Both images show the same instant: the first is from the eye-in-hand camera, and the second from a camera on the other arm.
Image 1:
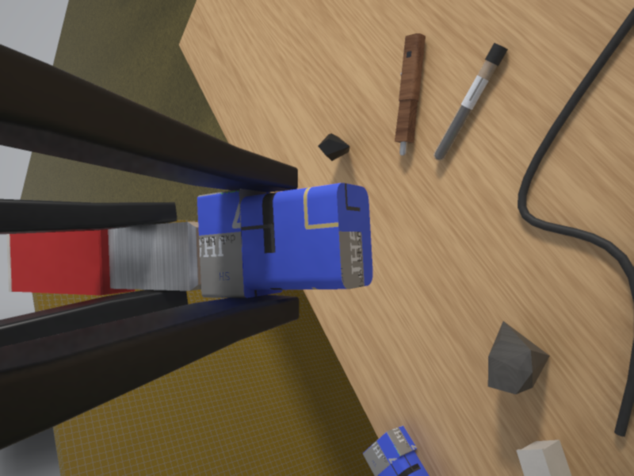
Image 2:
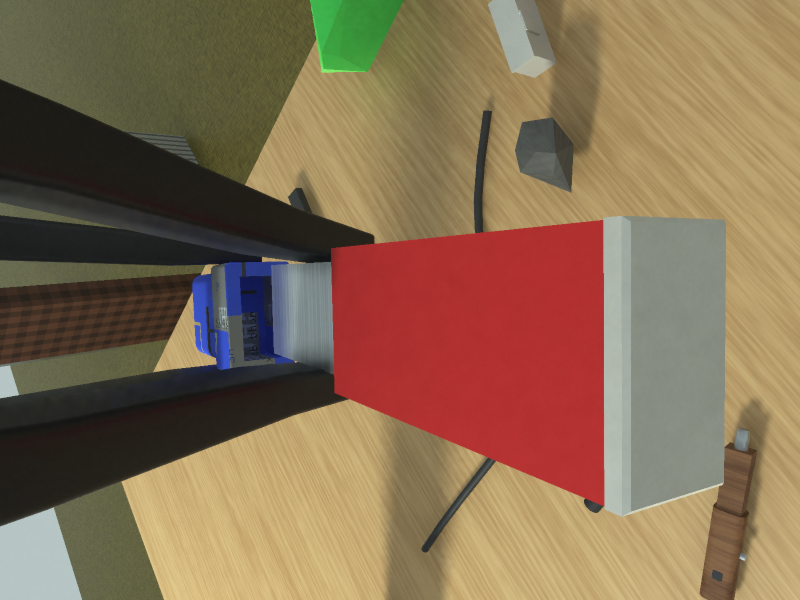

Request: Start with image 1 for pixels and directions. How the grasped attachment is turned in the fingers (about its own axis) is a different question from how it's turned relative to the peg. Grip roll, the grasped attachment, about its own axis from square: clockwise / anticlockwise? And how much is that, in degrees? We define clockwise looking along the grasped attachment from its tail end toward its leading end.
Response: 0 degrees
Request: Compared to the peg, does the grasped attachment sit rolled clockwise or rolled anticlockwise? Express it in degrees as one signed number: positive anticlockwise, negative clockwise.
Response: -1
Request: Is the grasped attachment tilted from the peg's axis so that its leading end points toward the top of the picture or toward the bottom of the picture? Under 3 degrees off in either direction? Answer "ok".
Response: ok
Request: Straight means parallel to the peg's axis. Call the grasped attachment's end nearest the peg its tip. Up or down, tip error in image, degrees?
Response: Down 2°
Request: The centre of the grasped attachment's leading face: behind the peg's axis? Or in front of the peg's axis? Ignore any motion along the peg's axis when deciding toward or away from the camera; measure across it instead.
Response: in front
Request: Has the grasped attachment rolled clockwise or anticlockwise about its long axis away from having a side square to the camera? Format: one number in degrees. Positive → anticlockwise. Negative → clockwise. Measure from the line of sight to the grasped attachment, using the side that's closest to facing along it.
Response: -2
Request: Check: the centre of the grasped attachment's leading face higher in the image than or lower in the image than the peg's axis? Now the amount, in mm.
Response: higher, 3.1 mm
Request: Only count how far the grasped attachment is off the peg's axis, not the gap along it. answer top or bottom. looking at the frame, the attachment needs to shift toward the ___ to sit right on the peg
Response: bottom
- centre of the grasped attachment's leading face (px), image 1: (220, 246)
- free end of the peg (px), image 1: (204, 255)
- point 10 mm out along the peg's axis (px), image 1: (224, 255)
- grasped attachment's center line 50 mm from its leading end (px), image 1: (350, 236)
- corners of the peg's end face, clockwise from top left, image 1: (195, 227), (209, 227), (212, 282), (198, 284)
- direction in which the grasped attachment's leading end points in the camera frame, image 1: [-0.84, 0.06, 0.53]
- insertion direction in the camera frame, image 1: [-0.85, 0.03, 0.53]
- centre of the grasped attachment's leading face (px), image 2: (261, 317)
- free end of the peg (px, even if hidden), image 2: (289, 308)
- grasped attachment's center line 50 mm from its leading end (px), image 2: (221, 313)
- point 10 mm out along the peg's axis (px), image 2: (277, 306)
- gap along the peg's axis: 12.4 mm
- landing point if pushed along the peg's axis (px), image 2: (273, 320)
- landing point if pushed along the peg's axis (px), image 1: (194, 247)
